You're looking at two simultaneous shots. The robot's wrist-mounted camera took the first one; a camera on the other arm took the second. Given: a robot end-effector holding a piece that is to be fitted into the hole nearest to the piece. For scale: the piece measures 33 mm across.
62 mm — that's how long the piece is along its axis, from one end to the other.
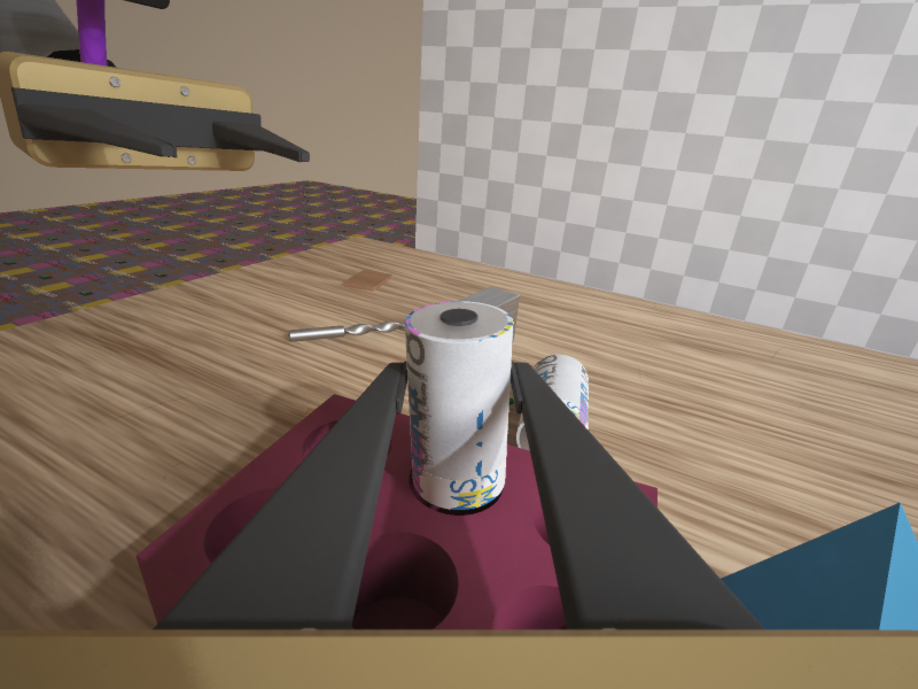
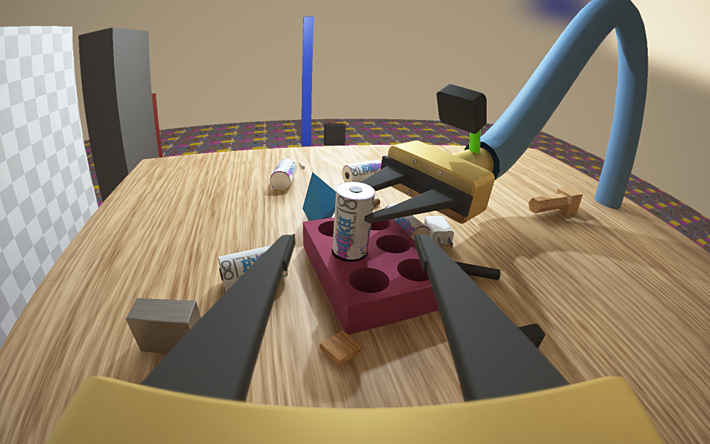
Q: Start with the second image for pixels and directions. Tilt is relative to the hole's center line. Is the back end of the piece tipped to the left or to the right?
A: right
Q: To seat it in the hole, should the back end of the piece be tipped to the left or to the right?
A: left
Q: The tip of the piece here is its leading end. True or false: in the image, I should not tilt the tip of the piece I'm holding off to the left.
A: True
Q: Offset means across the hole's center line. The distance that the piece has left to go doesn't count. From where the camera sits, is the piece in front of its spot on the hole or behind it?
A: behind
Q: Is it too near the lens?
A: No
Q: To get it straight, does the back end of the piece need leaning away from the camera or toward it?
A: Away from the camera
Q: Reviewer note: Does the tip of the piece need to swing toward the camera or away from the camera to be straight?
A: The tip needs to swing 4° toward the camera.
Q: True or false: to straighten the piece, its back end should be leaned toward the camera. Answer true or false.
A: false
